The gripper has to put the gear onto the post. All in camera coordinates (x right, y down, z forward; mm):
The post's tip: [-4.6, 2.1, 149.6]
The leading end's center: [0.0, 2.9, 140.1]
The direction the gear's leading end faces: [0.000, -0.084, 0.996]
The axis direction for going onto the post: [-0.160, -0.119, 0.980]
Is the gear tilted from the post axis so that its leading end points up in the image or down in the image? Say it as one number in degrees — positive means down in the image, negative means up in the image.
2
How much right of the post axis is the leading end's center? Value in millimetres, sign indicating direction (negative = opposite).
3
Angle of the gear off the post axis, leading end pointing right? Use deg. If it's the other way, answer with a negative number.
9
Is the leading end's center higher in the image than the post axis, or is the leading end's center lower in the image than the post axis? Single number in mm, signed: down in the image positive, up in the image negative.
0
